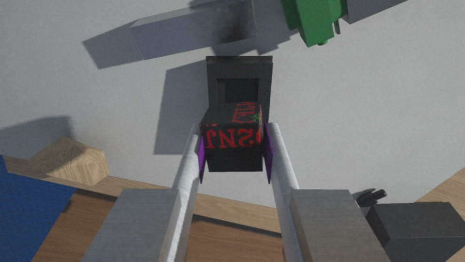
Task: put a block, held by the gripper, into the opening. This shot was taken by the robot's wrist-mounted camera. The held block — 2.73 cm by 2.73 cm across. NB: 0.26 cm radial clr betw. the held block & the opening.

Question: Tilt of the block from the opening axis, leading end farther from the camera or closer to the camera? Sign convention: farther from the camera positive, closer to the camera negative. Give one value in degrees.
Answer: 0.0

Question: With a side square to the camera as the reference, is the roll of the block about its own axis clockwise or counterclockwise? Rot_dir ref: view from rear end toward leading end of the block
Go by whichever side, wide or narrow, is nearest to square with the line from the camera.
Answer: counterclockwise

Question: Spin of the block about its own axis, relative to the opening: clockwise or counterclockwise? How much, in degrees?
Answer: counterclockwise, 6.7 degrees

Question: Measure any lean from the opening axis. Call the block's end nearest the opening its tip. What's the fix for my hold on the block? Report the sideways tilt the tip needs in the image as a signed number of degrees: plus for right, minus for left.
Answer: -7.2°

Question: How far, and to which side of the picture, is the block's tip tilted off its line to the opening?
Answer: 7.2° to the right

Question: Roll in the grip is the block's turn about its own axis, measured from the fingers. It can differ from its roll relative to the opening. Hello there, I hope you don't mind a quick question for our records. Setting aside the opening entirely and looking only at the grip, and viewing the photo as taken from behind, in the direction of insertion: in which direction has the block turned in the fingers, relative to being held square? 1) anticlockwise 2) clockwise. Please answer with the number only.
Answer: 1

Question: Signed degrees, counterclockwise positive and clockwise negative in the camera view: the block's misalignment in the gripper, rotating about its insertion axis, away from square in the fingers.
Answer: 6.7°

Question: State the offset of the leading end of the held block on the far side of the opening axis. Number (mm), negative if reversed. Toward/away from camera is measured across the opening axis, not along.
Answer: -6.6

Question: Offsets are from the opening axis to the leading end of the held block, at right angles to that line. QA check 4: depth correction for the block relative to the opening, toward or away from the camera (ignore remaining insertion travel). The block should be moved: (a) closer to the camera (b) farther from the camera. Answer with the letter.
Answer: b

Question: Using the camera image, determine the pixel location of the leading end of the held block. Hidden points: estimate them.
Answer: (238, 124)

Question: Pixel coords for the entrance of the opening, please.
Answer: (237, 98)

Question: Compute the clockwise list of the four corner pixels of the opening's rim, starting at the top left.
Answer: (215, 78), (258, 78), (256, 117), (217, 117)

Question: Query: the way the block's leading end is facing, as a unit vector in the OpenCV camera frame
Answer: [0.14, -0.49, 0.86]

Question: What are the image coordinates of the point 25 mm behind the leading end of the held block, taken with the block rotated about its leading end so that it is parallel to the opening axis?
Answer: (238, 149)

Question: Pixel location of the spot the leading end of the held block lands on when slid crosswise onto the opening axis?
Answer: (237, 134)

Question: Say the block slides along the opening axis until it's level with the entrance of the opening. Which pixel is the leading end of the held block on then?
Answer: (237, 90)

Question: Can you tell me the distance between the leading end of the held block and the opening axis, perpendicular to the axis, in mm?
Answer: 6.6 mm
